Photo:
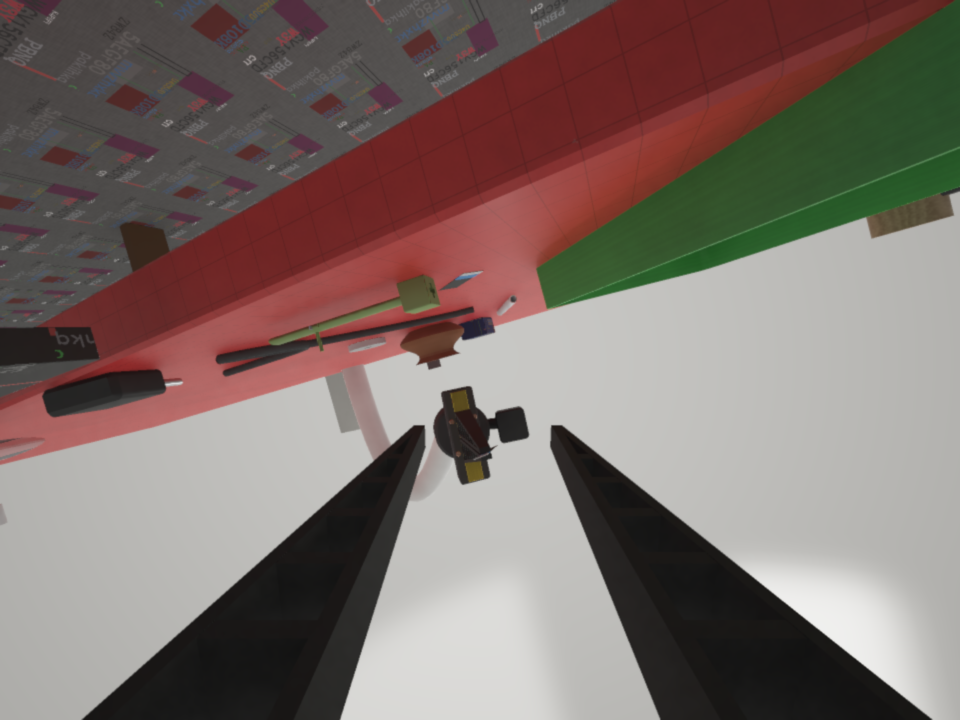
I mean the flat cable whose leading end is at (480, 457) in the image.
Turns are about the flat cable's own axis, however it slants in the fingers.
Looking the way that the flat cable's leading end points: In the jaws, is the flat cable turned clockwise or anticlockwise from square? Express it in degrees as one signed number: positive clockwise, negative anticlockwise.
12.2

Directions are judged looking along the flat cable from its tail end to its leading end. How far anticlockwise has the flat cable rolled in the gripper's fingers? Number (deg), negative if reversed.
-12.2

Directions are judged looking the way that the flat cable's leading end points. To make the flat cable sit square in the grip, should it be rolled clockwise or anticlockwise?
Anticlockwise
